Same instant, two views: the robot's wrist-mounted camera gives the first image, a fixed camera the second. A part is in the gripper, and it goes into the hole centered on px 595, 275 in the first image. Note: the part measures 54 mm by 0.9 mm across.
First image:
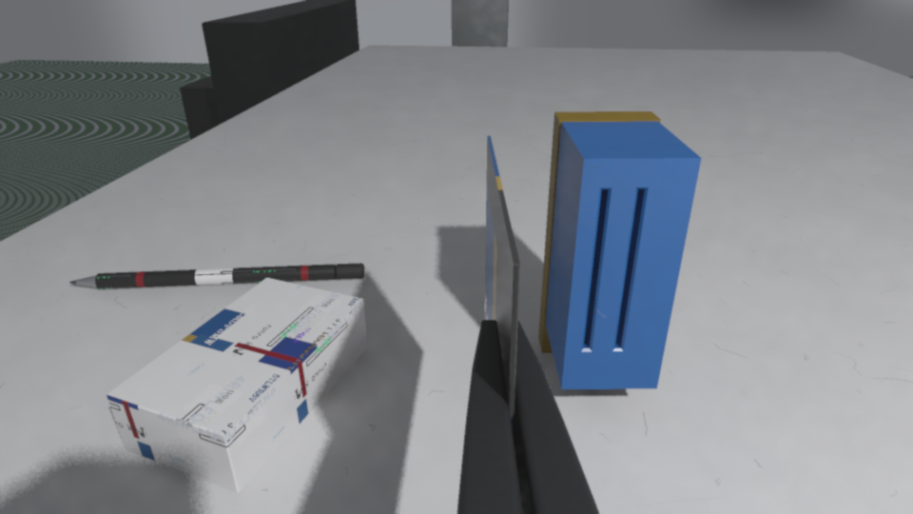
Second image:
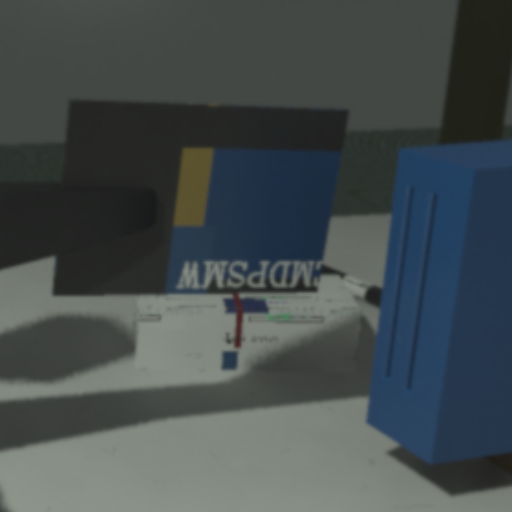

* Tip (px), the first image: [487, 229]
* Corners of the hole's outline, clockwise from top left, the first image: [601, 191], [608, 191], [589, 348], [583, 348]
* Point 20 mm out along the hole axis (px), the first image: [611, 311]
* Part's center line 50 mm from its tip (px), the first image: [497, 313]
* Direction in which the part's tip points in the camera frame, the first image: [0.01, -0.38, 0.92]
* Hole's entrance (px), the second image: [397, 286]
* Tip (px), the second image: [332, 203]
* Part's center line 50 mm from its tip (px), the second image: [179, 202]
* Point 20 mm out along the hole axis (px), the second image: [334, 293]
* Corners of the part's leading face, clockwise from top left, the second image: [347, 114], [349, 114], [318, 288], [317, 287]
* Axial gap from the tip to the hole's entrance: 2 mm
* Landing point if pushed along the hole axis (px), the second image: [339, 203]
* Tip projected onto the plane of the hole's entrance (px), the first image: [486, 226]
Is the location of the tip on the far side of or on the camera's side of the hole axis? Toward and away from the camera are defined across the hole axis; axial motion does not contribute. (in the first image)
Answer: Camera's side
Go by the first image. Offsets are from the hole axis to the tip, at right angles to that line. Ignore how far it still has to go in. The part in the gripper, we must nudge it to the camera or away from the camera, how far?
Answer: Away from the camera, 26 mm.
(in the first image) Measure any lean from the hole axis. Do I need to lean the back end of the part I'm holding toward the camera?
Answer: No.
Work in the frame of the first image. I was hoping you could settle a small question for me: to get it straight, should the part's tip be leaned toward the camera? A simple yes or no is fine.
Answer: Yes
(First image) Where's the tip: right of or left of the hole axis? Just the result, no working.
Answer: Left
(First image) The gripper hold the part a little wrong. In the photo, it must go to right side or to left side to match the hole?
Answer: Right side
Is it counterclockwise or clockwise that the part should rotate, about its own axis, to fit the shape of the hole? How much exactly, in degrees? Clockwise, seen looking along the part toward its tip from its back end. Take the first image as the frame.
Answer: 0.0°
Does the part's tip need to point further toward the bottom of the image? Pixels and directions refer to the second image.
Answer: No
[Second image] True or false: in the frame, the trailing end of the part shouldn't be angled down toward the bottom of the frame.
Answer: False
